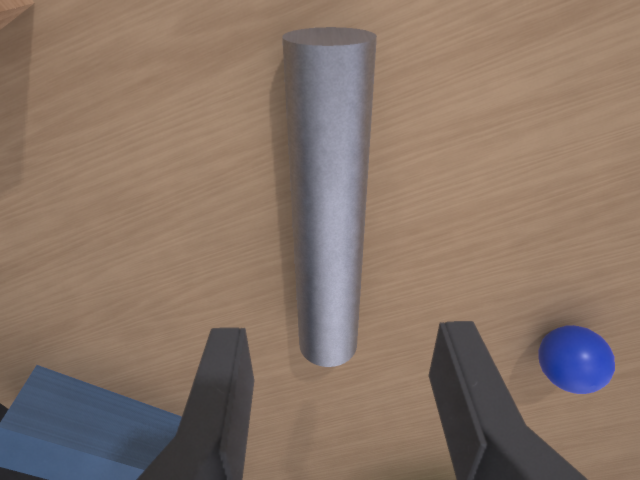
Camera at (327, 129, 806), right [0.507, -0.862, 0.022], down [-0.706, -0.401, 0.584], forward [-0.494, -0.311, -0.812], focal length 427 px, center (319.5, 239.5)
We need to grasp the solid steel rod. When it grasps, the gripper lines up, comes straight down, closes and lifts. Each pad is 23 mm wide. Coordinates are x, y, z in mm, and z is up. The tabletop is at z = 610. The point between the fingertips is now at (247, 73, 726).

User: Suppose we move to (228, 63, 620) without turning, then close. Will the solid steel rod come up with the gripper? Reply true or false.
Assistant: true
